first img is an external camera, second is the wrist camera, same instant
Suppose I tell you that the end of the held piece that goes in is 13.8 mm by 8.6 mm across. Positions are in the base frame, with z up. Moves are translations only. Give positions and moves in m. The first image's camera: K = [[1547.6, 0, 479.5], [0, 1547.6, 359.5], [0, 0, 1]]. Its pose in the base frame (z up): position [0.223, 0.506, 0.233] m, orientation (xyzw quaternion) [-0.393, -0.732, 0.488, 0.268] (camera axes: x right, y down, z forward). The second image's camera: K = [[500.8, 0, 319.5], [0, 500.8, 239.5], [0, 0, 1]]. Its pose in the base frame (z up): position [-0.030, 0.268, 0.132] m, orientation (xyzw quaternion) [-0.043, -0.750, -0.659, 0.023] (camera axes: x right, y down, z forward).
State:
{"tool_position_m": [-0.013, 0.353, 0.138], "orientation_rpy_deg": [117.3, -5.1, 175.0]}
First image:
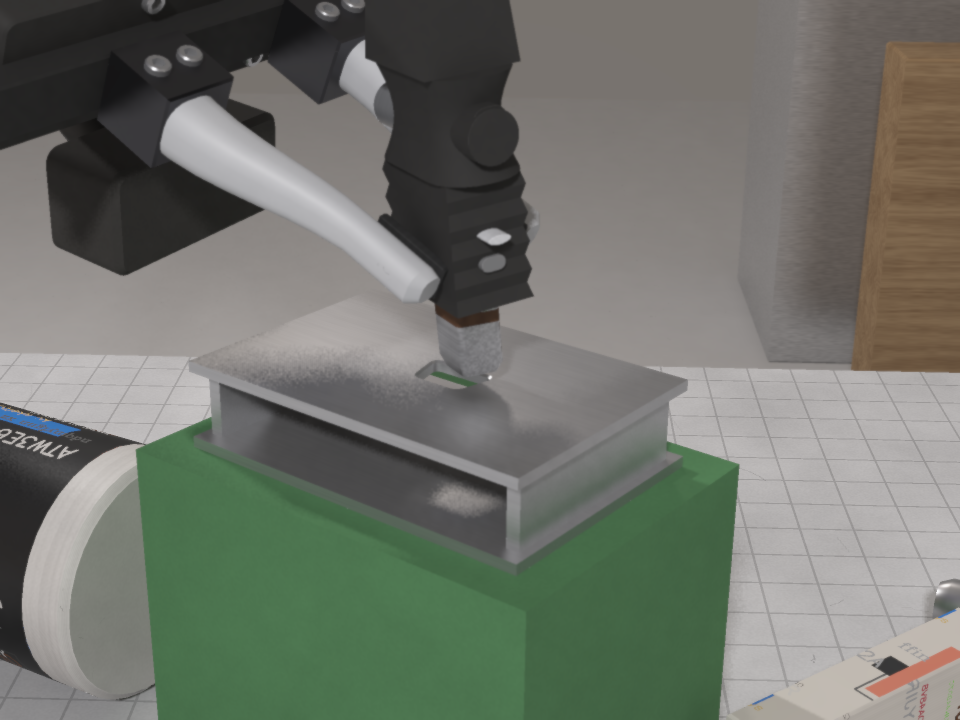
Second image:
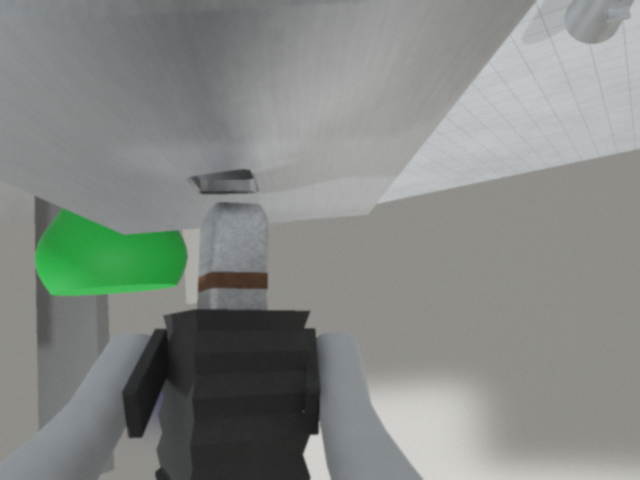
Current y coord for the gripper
0.353
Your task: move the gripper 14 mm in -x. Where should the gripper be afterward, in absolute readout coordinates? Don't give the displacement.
[-0.027, 0.353, 0.138]
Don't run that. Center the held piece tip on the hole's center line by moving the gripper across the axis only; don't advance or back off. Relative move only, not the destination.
[0.000, -0.005, 0.000]
